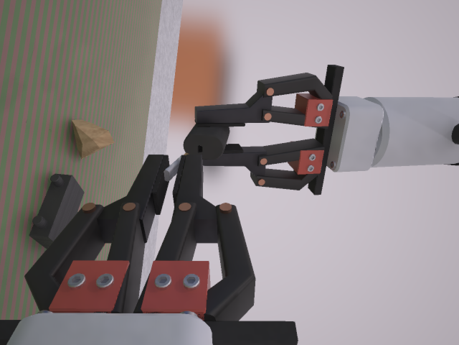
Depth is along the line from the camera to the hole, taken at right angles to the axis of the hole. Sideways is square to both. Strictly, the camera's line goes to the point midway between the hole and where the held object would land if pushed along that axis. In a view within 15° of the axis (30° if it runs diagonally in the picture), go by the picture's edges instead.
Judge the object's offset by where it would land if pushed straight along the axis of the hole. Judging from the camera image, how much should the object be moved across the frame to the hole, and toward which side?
4 mm toward the right
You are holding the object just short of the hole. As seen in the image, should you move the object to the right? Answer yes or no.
Yes
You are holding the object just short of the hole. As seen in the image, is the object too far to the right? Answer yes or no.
No
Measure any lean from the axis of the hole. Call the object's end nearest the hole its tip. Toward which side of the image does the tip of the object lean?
Right
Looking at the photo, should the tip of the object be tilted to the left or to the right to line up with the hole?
To the left.
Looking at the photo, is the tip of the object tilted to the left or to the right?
To the right.
